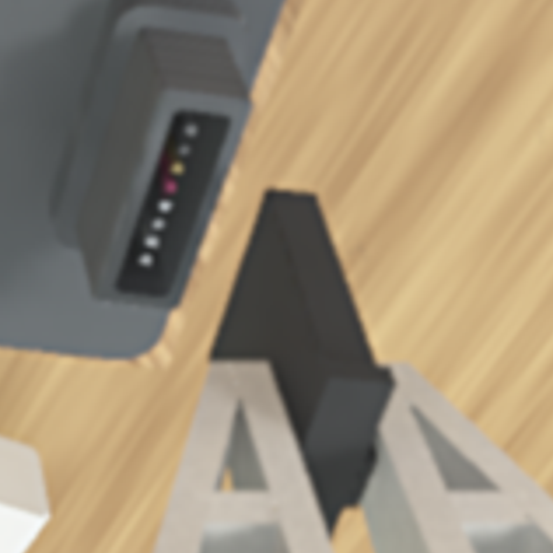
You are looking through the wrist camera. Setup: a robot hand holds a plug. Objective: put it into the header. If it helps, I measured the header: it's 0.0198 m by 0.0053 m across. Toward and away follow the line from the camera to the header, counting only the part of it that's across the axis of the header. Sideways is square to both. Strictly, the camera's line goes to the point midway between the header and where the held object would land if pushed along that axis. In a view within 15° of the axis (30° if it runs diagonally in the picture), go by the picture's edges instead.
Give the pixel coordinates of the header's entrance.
(171, 206)
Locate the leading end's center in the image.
(259, 276)
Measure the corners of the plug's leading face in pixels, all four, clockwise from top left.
(264, 184), (317, 190), (255, 362), (205, 357)
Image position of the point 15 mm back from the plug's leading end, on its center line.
(295, 395)
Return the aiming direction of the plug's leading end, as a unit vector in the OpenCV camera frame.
[0.00, -0.59, 0.80]
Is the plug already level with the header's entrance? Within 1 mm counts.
No
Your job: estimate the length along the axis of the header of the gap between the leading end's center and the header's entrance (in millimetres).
6.1 mm
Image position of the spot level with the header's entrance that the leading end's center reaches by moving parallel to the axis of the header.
(244, 234)
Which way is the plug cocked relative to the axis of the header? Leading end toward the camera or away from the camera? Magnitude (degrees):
Toward, 0.4°
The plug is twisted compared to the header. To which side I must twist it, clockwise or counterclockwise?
Clockwise
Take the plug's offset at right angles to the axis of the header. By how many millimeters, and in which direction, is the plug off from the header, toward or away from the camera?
5.5 mm away from the camera
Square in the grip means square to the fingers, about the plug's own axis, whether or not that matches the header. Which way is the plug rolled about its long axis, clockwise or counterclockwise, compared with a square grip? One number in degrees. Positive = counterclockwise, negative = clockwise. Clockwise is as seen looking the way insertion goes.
-7.7
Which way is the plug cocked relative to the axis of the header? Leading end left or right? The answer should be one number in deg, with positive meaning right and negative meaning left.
2.3
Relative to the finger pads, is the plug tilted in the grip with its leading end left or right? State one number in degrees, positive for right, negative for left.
0.0
